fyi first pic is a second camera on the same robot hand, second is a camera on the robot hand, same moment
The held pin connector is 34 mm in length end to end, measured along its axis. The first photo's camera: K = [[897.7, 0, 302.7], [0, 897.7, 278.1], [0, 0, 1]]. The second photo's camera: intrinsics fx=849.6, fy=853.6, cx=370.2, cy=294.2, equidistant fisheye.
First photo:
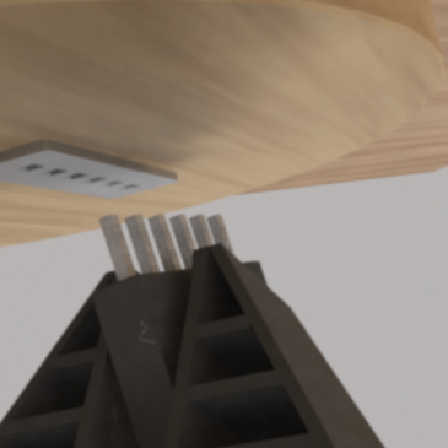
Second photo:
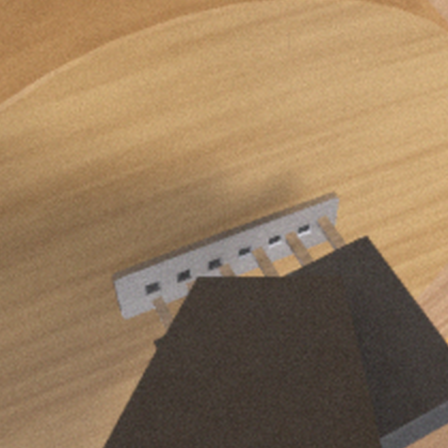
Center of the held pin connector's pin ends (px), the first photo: (166, 216)
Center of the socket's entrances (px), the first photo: (85, 178)
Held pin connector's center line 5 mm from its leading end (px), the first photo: (179, 254)
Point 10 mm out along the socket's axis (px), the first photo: (100, 254)
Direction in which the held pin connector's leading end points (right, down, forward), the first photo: [-0.31, -0.95, 0.06]
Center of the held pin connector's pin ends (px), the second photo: (240, 260)
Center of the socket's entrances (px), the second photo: (230, 258)
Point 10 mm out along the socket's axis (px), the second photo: (258, 309)
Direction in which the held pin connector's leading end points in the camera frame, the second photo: [-0.50, -0.70, 0.50]
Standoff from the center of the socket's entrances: 0.75 cm
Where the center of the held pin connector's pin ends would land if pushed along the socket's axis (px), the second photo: (219, 220)
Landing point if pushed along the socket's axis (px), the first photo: (154, 156)
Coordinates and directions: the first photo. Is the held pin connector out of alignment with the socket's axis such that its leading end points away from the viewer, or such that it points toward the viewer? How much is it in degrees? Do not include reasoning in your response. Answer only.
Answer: Away, 2°
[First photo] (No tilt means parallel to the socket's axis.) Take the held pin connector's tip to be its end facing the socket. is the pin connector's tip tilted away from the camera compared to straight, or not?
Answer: yes
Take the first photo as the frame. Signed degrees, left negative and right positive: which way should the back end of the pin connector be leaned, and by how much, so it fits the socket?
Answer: -6°
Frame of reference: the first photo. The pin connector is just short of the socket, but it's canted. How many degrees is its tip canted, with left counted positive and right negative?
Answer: +6°
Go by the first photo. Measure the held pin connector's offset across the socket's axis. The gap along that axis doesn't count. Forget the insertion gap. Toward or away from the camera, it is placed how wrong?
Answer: Too much toward the camera
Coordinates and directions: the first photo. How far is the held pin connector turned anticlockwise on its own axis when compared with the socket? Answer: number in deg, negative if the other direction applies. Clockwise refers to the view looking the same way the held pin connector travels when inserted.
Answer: 7
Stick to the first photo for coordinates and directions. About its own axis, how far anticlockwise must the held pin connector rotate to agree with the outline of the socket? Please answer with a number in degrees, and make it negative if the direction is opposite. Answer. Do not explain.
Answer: -7
